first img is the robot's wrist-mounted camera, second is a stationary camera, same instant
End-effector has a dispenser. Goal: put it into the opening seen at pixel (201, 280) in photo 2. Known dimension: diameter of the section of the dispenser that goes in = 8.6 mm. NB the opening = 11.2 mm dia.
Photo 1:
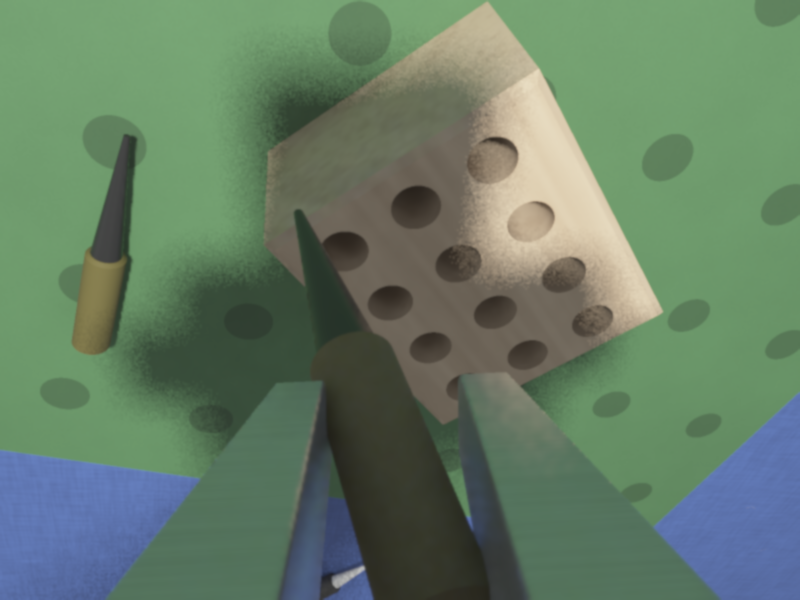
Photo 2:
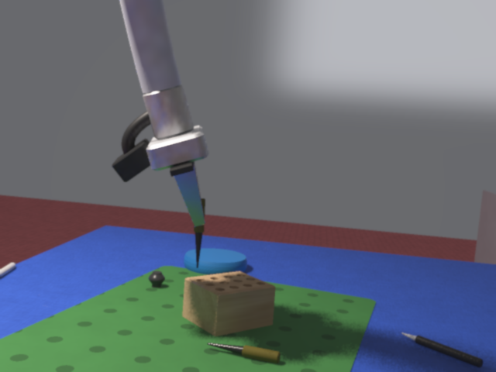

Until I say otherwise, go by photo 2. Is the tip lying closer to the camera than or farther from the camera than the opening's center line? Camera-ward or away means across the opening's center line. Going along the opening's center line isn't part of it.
Closer
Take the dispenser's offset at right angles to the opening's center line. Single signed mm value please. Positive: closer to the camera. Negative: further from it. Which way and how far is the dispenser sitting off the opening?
41
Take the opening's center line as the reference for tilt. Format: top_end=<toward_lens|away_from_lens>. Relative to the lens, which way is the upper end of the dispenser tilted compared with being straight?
top_end=away_from_lens
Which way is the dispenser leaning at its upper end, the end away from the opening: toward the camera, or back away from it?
Back away from it
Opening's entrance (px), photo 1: [492, 160]
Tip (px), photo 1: [298, 213]
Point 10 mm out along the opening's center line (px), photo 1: [504, 184]
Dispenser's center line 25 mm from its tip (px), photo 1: [329, 298]
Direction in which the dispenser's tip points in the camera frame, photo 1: [-0.29, -0.59, 0.75]
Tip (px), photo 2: [197, 268]
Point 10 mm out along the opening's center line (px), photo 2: [201, 271]
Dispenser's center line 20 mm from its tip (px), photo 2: [198, 249]
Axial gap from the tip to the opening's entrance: 25 mm
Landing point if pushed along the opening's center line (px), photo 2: [195, 290]
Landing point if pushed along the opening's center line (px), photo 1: [297, 147]
